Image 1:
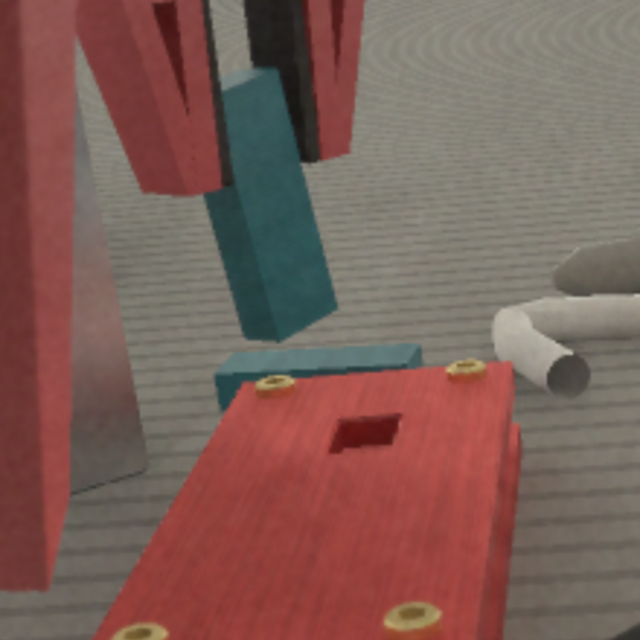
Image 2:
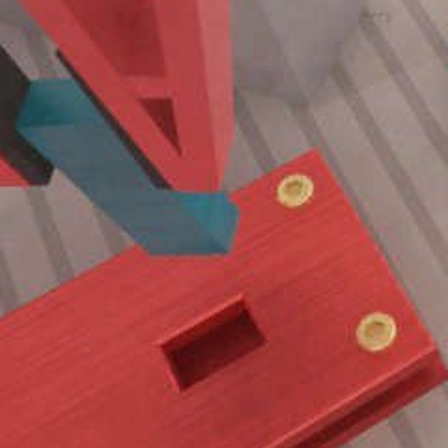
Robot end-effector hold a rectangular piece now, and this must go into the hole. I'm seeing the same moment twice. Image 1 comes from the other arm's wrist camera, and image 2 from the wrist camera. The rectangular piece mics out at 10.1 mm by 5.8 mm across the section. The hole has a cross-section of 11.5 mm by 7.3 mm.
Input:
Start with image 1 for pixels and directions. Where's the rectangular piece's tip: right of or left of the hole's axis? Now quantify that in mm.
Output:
6.3 mm left
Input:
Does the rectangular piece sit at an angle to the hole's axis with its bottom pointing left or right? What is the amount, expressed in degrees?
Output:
6° right
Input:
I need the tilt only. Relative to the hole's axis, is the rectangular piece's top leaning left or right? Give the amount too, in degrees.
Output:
6° left
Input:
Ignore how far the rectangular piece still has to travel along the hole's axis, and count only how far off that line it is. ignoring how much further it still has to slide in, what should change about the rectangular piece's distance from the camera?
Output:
make it closer
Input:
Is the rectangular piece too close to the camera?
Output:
No.
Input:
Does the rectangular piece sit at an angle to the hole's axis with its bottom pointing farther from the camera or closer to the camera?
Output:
farther
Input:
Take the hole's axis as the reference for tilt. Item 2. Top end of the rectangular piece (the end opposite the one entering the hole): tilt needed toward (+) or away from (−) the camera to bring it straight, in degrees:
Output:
-3°
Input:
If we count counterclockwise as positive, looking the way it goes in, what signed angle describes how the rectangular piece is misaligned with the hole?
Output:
-35°
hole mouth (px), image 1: (363, 433)
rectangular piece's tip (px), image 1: (291, 324)
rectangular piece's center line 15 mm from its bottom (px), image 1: (258, 200)
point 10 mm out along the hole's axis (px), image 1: (351, 350)
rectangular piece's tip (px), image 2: (196, 234)
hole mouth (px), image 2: (211, 342)
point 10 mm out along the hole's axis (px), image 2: (182, 312)
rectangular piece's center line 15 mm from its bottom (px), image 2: (135, 170)
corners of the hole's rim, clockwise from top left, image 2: (158, 343), (241, 296), (264, 341), (179, 390)
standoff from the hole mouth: 12.2 mm
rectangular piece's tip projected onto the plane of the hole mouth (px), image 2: (228, 275)
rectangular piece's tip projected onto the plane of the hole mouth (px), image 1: (307, 422)
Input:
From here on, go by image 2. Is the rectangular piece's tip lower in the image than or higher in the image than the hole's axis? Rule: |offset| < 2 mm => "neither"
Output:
higher
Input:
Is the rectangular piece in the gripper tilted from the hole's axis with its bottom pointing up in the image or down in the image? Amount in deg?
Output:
2° down
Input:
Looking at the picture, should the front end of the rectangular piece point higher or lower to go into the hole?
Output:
higher
